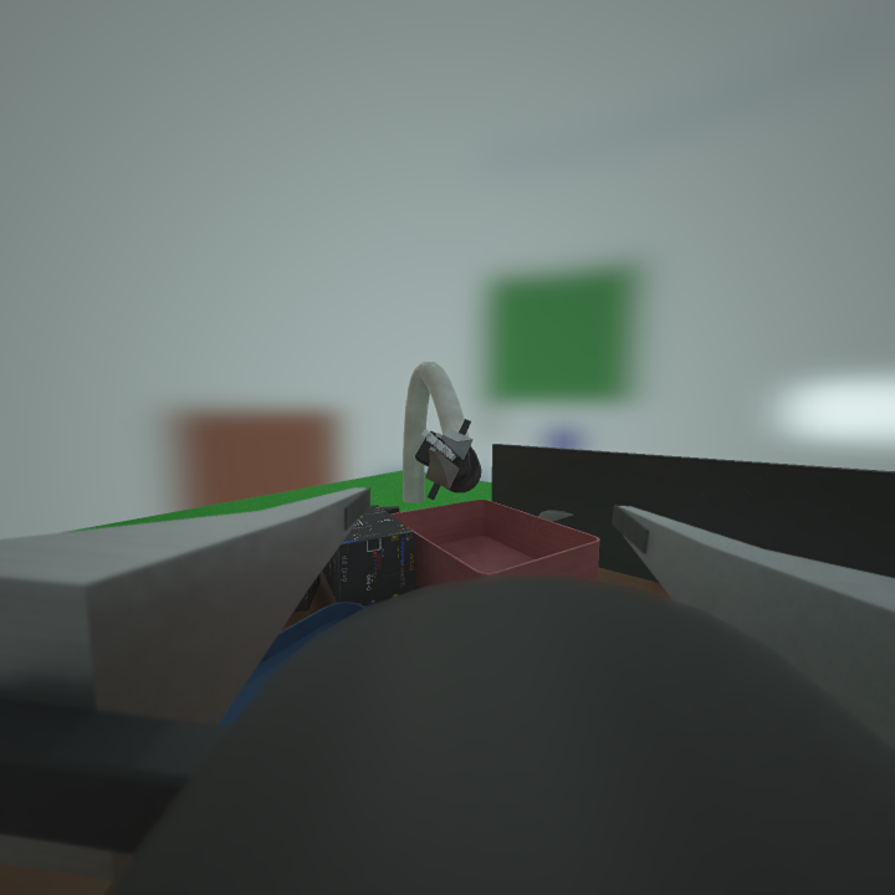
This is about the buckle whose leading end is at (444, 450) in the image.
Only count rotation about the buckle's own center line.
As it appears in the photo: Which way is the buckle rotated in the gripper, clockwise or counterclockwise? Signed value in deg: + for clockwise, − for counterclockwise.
11
